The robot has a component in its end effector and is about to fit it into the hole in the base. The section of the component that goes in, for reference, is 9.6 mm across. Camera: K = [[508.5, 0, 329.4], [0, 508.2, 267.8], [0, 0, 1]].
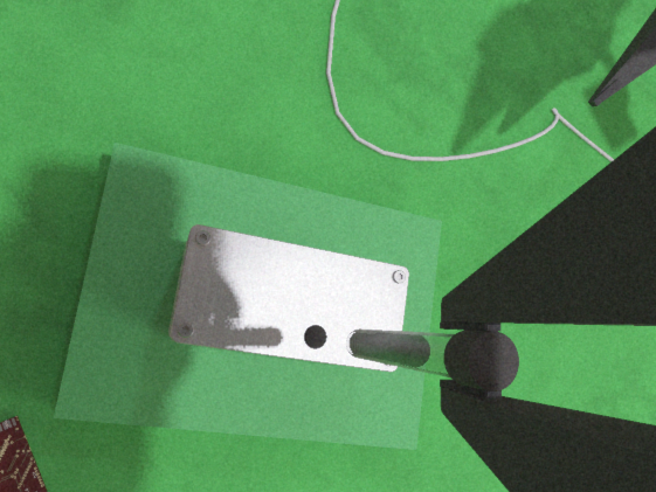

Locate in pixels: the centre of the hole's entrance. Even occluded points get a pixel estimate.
(315, 336)

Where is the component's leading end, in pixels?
(358, 343)

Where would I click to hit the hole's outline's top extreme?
(316, 324)

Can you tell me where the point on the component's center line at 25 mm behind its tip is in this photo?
(391, 347)

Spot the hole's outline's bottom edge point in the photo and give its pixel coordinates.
(314, 349)

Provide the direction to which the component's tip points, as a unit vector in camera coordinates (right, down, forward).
[-0.31, 0.09, 0.95]

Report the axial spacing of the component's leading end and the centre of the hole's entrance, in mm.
53.6

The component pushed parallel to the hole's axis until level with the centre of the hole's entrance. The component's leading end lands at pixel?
(312, 339)

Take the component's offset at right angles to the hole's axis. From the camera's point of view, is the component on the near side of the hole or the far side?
The near side.

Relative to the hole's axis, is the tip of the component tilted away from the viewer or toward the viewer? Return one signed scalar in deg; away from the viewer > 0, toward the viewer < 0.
0

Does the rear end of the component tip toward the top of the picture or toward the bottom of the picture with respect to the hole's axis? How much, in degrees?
1° down
